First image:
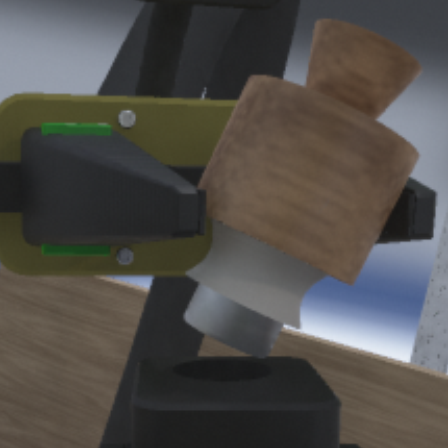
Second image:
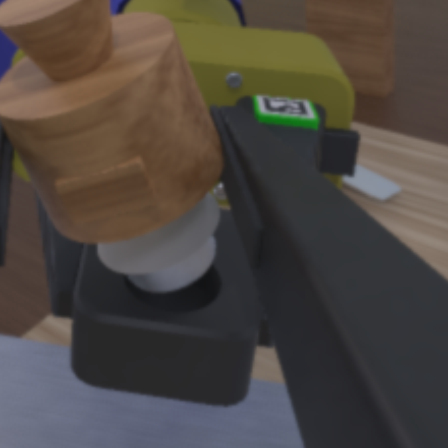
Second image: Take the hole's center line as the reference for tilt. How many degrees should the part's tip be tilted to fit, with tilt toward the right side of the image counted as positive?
-25°

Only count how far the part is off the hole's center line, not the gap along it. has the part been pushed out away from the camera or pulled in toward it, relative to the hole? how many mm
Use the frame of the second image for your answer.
pulled in toward the camera, 2 mm

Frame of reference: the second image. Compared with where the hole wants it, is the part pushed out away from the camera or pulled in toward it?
Pulled in

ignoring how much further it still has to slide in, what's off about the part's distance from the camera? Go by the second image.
it's too close
